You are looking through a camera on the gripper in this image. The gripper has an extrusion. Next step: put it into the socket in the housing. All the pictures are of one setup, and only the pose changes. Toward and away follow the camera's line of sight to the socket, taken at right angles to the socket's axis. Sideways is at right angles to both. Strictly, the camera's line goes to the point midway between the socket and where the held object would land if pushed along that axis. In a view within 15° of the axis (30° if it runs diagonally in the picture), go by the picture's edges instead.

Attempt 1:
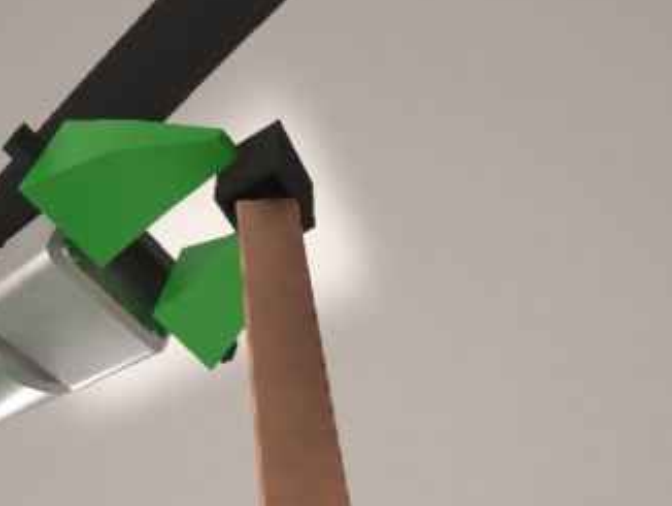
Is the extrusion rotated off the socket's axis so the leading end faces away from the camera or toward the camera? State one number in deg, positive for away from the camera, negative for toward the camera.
-3.3

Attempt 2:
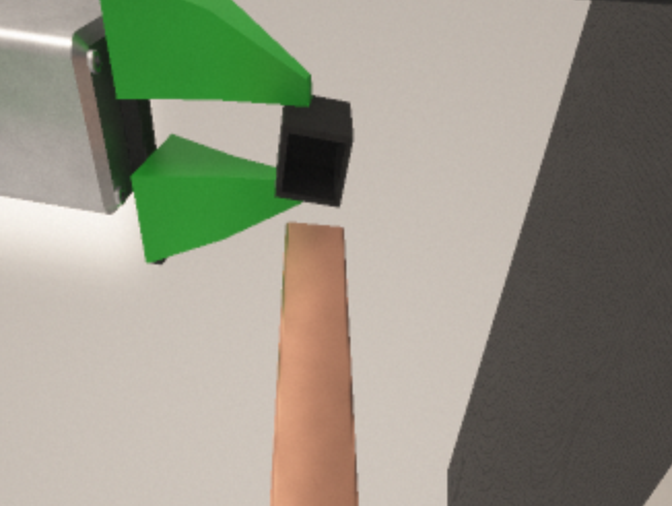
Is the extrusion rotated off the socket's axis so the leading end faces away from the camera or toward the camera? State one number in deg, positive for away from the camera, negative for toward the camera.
-0.1

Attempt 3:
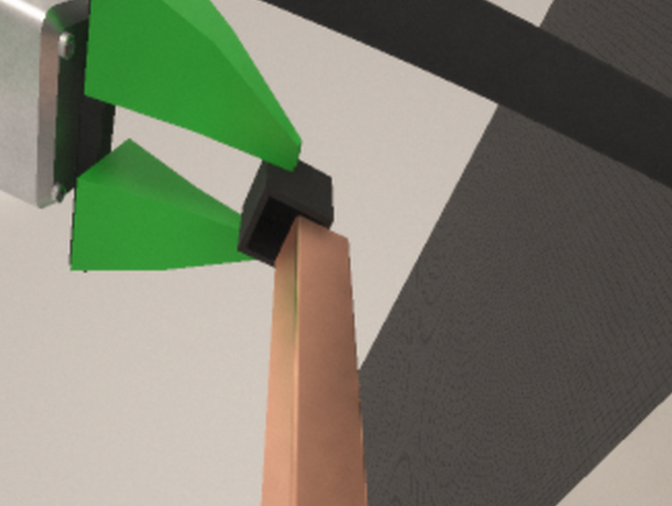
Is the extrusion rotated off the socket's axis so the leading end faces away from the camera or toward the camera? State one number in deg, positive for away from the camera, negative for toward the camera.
0.0

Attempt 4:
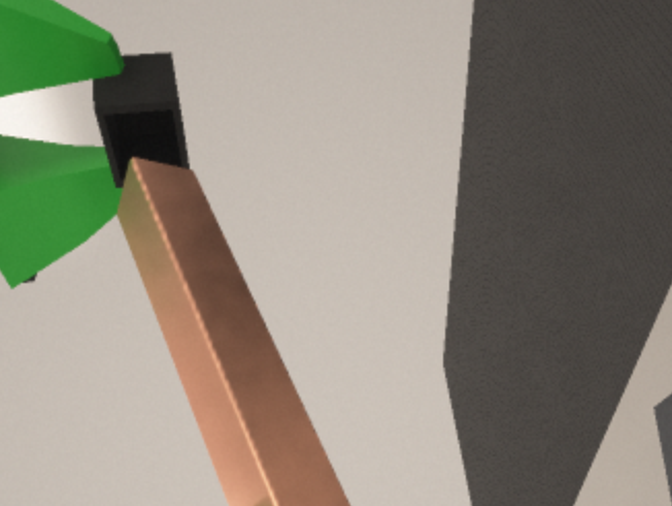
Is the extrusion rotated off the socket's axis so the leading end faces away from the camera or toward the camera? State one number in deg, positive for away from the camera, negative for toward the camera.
-5.5

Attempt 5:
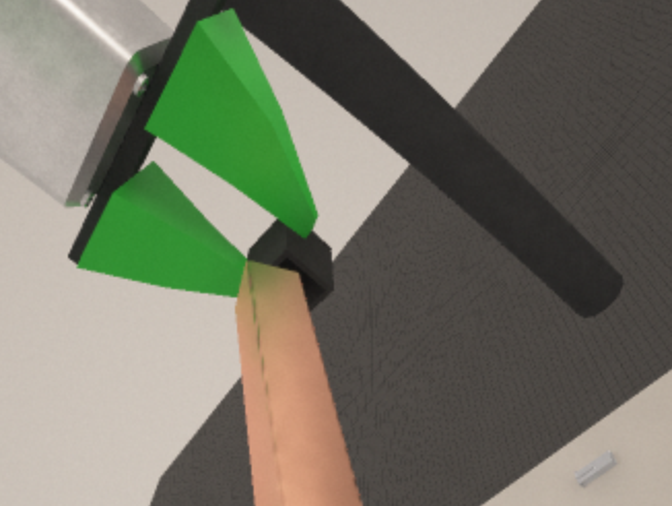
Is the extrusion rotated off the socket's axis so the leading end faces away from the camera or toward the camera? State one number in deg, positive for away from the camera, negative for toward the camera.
7.5

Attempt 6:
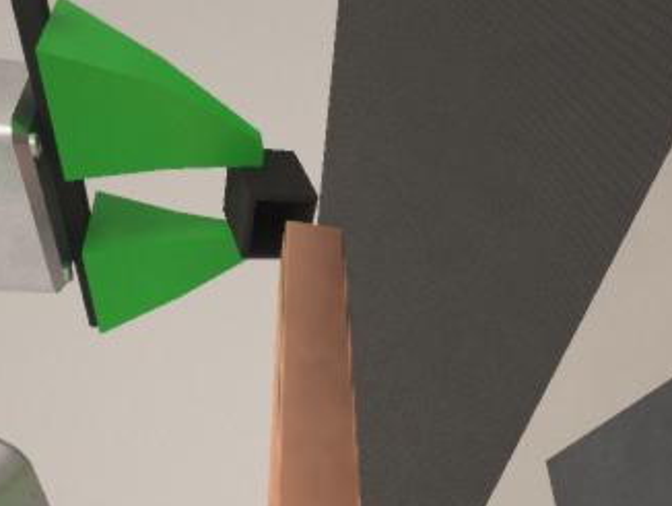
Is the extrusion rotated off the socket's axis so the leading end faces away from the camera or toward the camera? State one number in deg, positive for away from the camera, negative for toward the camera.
11.5

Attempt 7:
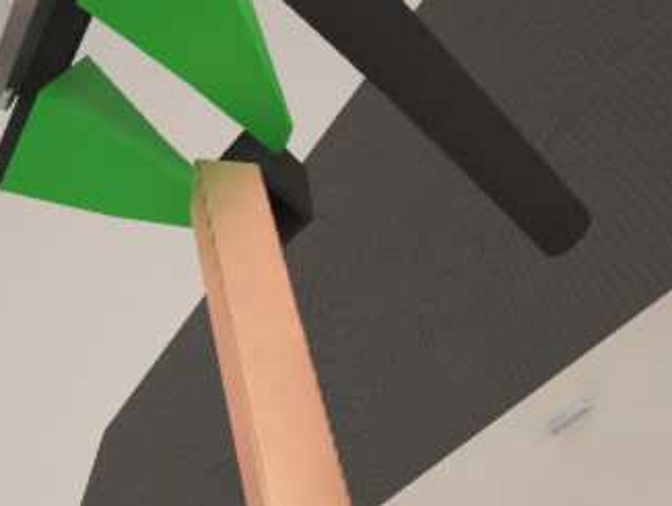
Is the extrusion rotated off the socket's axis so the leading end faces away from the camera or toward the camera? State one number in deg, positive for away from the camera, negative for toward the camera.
-7.0
